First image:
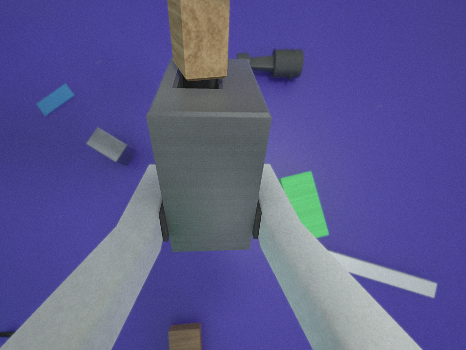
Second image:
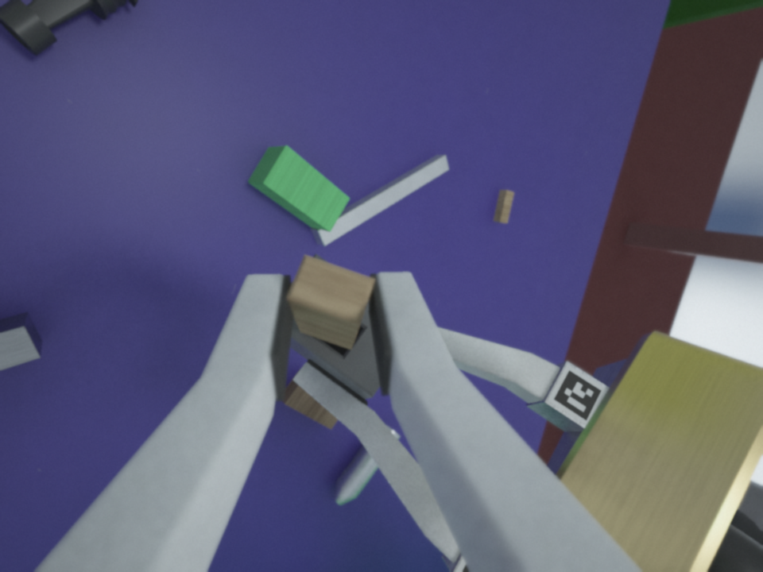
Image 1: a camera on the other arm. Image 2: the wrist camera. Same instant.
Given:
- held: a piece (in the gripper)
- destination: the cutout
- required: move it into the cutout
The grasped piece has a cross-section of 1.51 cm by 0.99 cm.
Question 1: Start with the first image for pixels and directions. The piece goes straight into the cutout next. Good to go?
Not yet. Roll the piece 17° clockwise, as seen from its back end. Then slide it straight in.
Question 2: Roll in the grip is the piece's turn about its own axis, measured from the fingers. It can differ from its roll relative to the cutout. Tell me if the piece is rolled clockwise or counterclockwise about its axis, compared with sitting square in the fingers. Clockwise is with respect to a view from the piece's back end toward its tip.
Clockwise
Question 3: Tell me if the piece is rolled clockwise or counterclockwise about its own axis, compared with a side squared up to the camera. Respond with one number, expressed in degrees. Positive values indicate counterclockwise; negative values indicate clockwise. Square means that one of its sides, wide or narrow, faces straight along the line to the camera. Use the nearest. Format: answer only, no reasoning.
15
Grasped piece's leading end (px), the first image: (198, 70)
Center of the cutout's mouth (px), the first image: (198, 76)
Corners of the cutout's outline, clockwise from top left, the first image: (181, 66), (217, 67), (219, 87), (175, 86)
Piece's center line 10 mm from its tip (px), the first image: (196, 25)
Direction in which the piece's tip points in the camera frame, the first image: [-0.04, 0.76, 0.65]
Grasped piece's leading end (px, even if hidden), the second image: (332, 325)
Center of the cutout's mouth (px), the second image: (332, 325)
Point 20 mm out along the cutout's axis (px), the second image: (332, 309)
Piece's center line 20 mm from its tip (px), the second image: (331, 308)
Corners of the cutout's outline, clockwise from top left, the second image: (321, 297), (363, 327), (343, 355), (299, 324)
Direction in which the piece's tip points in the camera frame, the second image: [-0.10, 0.27, 0.96]
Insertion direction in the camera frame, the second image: [-0.10, 0.27, 0.96]
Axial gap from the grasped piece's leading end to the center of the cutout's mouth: 1.3 mm
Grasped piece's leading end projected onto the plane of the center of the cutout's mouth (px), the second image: (332, 326)
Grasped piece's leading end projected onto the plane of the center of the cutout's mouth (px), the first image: (198, 76)
